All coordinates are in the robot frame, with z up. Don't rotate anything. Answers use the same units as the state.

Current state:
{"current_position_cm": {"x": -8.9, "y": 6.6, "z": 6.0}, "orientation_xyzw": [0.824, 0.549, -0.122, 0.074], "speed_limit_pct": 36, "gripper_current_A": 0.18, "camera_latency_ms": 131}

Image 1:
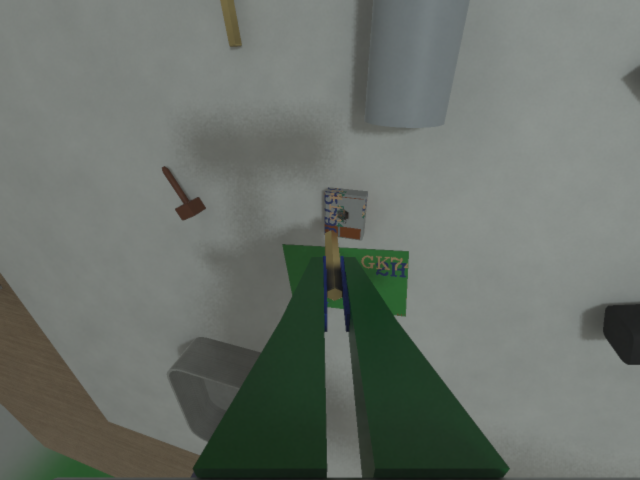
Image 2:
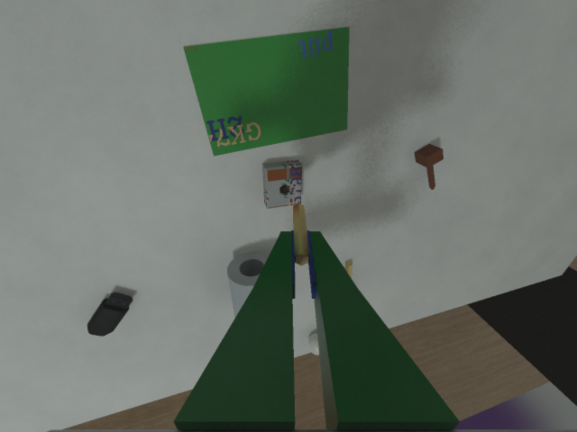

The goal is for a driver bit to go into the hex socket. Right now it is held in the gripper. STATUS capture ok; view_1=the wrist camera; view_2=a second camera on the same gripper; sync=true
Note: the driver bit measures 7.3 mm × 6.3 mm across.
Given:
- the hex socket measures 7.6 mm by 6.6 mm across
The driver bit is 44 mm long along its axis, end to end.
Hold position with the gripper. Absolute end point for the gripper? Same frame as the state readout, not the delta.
{"x": -8.9, "y": 6.6, "z": 6.0}
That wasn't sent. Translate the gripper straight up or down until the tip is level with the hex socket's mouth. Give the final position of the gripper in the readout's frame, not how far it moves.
{"x": -8.9, "y": 6.6, "z": 3.5}
